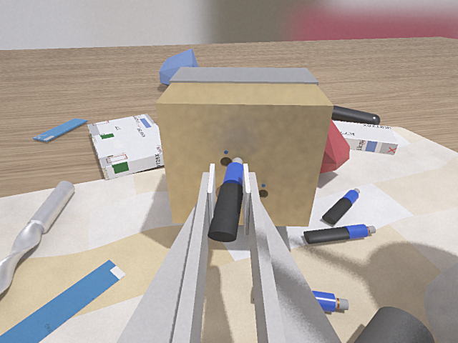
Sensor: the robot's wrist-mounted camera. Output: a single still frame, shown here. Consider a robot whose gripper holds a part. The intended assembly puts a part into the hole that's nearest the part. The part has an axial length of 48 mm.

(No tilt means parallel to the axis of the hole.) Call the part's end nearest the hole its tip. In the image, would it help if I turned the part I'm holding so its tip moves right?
No
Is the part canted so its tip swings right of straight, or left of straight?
Right
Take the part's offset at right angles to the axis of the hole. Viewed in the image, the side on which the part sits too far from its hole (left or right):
Right
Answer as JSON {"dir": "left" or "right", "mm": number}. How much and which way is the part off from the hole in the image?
{"dir": "right", "mm": 5.6}
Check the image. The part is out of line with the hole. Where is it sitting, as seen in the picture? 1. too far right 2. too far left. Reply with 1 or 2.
1
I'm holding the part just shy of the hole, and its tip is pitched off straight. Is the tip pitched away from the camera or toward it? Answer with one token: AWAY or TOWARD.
TOWARD
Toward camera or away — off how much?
0.9 mm toward the camera.
